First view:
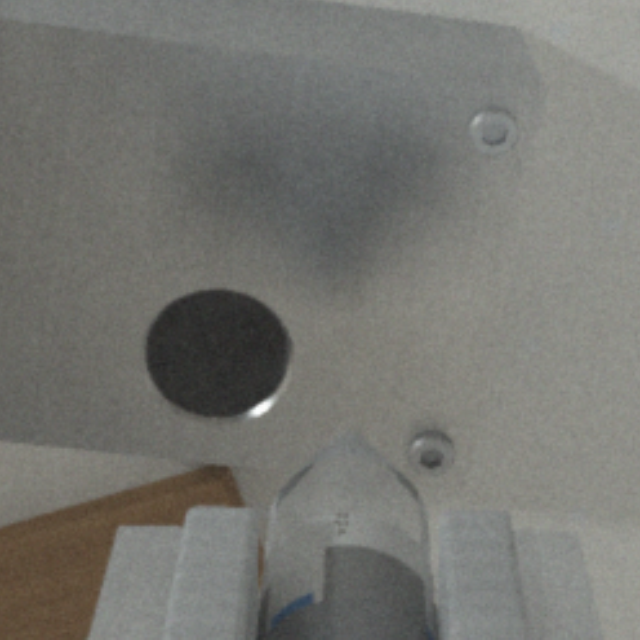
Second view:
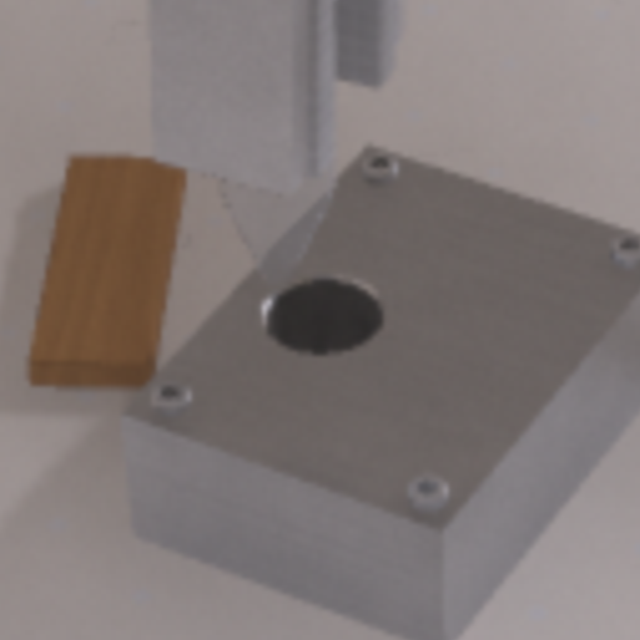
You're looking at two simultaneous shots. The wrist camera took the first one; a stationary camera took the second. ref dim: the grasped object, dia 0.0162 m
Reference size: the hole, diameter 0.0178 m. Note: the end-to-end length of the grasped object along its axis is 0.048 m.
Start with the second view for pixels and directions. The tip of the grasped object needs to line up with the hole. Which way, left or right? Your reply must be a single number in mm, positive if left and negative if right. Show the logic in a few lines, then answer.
Tip at (276, 275), hole at (323, 313)
Gap along the axis ≈ 18.7 mm
Pushed straight in, it lands at (283, 378)
Its miss has a component of 44.2 px left
Scale that way ≈ 6.64 px/mm
Offset = 44.2 / 6.64 = 6.7 mm
Answer: -6.7

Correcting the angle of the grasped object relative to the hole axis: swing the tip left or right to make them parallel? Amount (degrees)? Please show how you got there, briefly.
Tip at (276, 275)
10 mm back along its center line: (276, 217)
If it were straight, that would be at (272, 218)
The difference has a component of 3.9 px right
At about 6.98 px/mm, that's 3.9 / 6.98 = 0.6 mm
Its tail end leans asin(0.6 / 10) = 3° that way, so its tip points left
Answer: 3° right

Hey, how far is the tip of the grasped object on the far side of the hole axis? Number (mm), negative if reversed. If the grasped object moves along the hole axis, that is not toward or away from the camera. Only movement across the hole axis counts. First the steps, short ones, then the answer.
The second view: tip at (276, 275), hole at (323, 313)
The first view: tip at (349, 446), hole at (217, 357)
Let g be the gap along the axis, d the offset away from the second view's camera, and s the offset to the right in the second view
s ≈ -6.7 mm
In the second view it looks 5.7 mm out along the axis: 0.79 g + 0.62 d = 5.7
In the first view it looks 15.7 mm across the axis (right is positive): -0.85 d - 0.53 s = 15.7
Solving: g = 18.4 mm, d = -14.3 mm
Answer: -14.3
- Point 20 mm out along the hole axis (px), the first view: (205, 456)
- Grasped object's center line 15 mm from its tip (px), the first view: (348, 529)
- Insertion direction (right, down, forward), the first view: [-0.04, -0.30, 0.95]
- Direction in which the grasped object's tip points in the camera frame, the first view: [-0.01, -0.26, 0.97]
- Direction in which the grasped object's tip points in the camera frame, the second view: [-0.01, 0.62, 0.78]
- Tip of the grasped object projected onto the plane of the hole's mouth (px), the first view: (345, 356)
